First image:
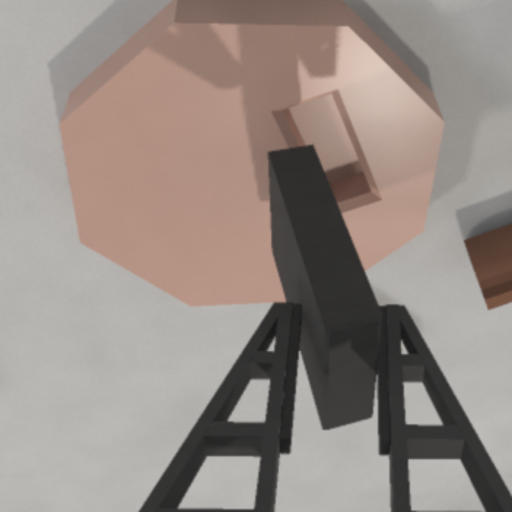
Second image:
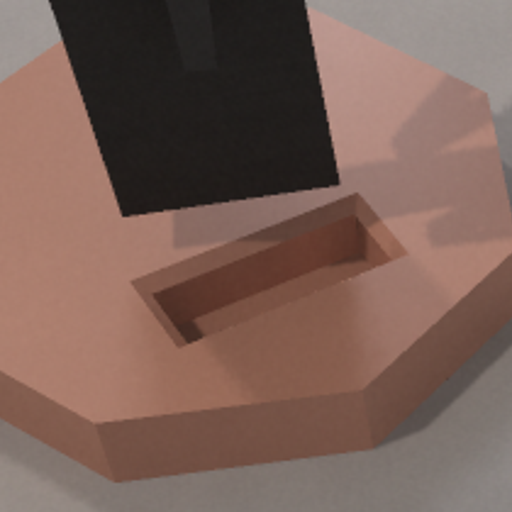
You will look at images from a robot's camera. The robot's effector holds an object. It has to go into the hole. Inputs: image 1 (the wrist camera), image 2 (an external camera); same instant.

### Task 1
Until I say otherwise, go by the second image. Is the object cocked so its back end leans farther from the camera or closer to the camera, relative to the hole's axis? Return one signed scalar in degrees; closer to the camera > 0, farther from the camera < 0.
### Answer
10
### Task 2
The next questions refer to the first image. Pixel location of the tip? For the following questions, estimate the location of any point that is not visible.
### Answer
(290, 197)
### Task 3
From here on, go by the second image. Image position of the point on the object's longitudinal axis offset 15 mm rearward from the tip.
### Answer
(210, 108)
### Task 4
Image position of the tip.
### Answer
(228, 177)
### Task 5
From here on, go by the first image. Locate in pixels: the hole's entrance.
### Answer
(330, 158)
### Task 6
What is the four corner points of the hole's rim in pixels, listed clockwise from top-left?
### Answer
(282, 115), (332, 98), (372, 197), (328, 211)
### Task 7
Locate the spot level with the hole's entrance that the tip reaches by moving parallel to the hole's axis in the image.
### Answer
(288, 171)
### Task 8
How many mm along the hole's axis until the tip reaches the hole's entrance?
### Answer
9.4 mm
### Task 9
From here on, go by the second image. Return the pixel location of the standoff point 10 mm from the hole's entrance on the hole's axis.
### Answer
(260, 216)
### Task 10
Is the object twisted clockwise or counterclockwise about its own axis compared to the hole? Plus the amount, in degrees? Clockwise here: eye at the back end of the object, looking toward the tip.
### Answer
19 degrees clockwise
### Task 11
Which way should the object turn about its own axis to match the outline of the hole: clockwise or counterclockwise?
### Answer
counterclockwise
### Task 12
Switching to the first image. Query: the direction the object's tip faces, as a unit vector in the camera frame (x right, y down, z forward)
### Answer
[-0.31, -0.57, 0.76]
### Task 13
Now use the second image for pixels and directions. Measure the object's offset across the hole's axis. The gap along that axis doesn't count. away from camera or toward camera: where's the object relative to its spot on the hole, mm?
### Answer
away from camera, 10.1 mm
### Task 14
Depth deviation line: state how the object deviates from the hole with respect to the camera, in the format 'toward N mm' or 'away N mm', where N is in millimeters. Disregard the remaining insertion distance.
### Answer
away 10.1 mm
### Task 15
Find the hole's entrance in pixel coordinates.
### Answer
(271, 267)
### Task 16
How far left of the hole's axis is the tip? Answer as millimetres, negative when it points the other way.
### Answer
3.1
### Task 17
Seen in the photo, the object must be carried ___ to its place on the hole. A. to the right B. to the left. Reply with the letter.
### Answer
A
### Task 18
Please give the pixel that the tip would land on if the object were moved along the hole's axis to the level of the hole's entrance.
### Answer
(239, 225)
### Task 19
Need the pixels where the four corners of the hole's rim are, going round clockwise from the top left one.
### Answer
(148, 284), (352, 204), (390, 251), (185, 334)
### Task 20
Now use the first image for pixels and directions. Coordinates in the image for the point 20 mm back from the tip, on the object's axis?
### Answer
(312, 261)
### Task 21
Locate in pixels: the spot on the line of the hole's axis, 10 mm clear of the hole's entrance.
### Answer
(334, 185)
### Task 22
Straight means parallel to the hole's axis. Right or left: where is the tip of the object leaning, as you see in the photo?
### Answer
left
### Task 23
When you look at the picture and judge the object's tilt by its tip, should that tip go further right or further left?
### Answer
The tip should go further right.
